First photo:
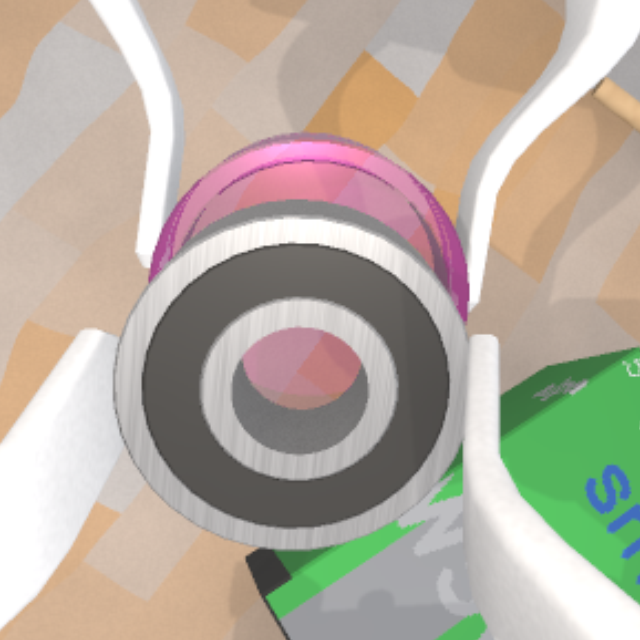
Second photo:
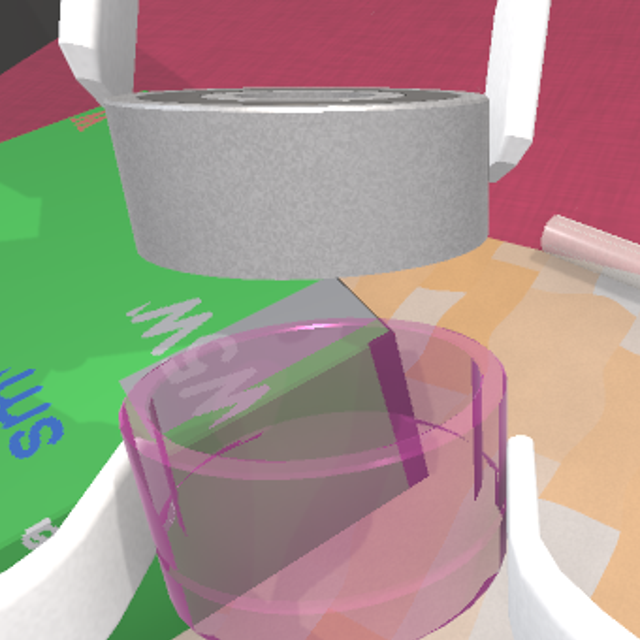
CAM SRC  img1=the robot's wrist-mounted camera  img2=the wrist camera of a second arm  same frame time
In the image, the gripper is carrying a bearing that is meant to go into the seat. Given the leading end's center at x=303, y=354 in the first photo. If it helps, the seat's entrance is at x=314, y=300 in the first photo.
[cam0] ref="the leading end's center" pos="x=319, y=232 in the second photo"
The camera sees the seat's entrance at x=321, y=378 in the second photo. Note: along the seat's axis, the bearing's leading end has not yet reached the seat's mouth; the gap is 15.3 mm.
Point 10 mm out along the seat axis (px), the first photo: x=316, y=318
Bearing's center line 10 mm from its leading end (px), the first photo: x=301, y=382
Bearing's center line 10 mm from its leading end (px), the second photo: x=309, y=129
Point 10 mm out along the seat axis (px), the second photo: x=309, y=290
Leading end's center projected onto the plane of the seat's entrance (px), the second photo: x=336, y=367
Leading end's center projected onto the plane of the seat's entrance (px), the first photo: x=302, y=320
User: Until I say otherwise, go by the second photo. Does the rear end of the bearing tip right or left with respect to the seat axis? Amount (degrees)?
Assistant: 1 degree right
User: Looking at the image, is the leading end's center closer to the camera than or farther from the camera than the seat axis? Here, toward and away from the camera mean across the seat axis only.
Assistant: Farther
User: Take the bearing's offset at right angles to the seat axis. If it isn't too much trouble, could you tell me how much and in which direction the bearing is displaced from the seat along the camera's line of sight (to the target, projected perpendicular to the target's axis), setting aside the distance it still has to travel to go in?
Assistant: 3 mm away from the camera
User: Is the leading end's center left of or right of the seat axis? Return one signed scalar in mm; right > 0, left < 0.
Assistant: 2
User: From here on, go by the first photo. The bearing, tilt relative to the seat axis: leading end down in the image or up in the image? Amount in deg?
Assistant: 0 degrees
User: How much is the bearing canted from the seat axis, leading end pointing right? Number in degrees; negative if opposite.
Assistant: 1
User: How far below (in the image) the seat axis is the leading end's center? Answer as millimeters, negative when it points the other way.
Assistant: 3
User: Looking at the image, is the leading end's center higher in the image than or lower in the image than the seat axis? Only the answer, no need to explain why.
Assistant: Lower
